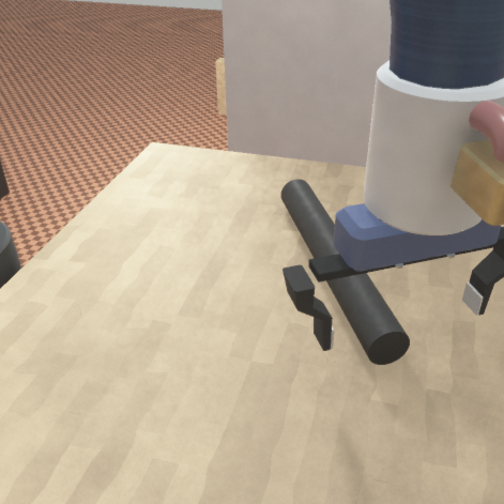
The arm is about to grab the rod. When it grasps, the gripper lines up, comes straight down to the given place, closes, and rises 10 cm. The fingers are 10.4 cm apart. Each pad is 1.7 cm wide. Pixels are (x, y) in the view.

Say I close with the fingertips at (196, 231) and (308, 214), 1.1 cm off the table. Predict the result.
A finger hits the rod on the way in.
